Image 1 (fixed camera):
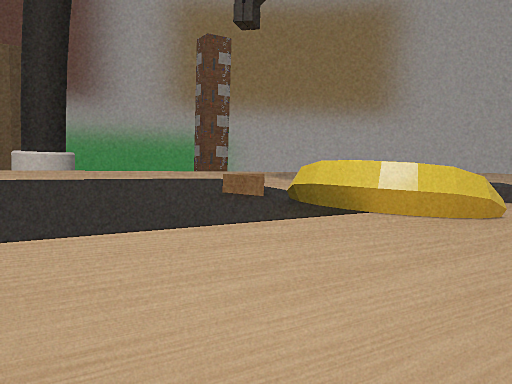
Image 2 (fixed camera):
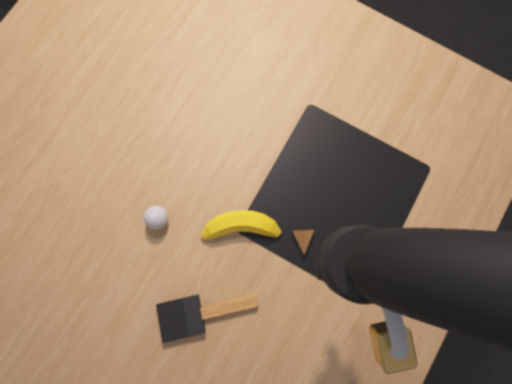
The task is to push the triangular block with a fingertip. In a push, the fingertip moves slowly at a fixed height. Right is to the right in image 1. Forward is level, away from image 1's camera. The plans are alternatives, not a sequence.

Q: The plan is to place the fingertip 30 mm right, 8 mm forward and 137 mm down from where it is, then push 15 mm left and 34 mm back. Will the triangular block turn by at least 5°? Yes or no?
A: No

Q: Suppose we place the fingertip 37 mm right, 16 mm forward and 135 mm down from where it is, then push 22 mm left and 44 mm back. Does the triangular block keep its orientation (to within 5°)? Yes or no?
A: Yes

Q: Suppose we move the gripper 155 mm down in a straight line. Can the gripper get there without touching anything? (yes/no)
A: no

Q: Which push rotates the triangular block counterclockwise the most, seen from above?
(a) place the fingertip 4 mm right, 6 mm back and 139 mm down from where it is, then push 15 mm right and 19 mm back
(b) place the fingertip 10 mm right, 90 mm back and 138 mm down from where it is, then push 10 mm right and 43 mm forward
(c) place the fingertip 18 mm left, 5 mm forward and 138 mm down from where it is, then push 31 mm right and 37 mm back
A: (b)

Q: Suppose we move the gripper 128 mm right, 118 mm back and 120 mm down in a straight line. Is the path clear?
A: No
